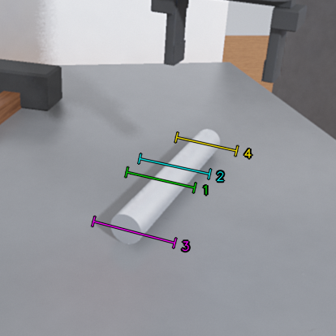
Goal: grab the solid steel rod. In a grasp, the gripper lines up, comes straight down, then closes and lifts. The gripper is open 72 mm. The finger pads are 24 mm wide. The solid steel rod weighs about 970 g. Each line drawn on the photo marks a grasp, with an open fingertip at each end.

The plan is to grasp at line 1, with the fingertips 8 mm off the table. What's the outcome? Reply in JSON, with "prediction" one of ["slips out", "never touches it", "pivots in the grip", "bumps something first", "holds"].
{"prediction": "holds"}
